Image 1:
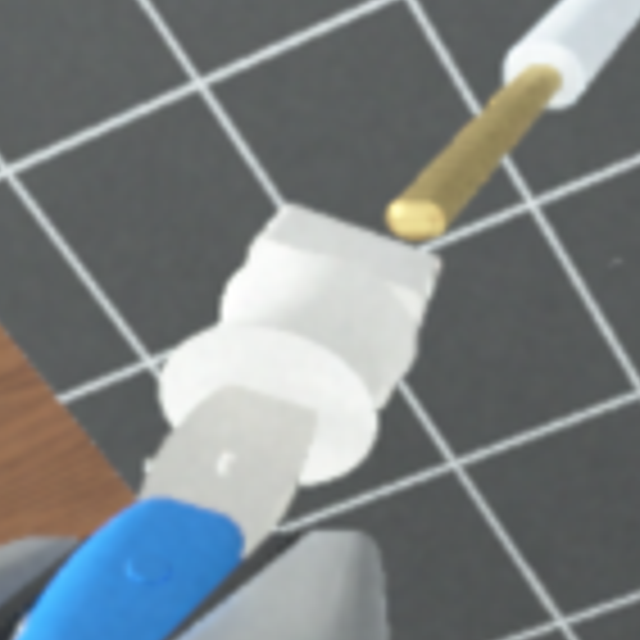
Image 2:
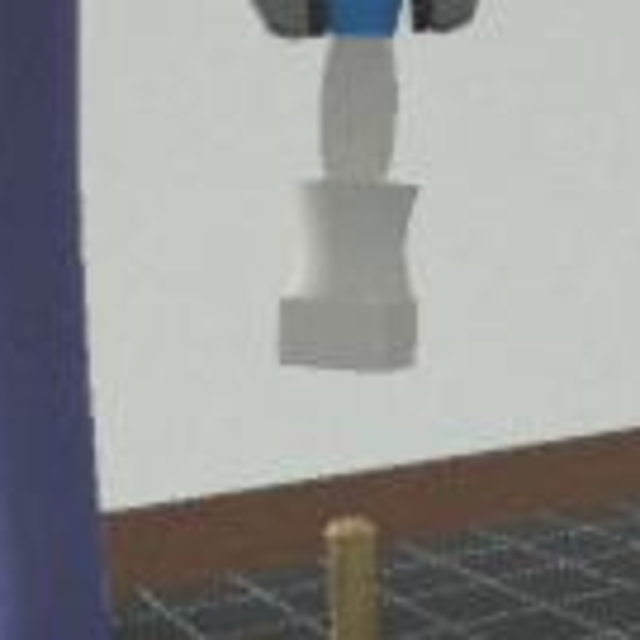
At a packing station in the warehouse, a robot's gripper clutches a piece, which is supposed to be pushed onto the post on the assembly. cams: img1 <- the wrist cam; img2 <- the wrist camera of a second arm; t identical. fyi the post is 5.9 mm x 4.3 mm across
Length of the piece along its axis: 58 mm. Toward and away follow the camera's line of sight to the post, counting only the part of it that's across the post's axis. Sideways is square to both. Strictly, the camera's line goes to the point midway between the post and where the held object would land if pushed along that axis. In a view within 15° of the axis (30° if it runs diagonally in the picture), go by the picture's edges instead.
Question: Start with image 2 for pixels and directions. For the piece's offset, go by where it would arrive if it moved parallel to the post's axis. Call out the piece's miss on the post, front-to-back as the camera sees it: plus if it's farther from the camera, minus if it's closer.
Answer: +2.0 mm
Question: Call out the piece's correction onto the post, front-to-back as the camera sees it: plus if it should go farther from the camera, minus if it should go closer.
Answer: -2.0 mm
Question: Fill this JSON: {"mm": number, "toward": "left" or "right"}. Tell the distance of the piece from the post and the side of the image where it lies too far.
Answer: {"mm": 0.8, "toward": "right"}
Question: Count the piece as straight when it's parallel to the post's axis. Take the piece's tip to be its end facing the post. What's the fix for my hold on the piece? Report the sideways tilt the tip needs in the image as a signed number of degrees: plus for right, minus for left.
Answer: 6.6°
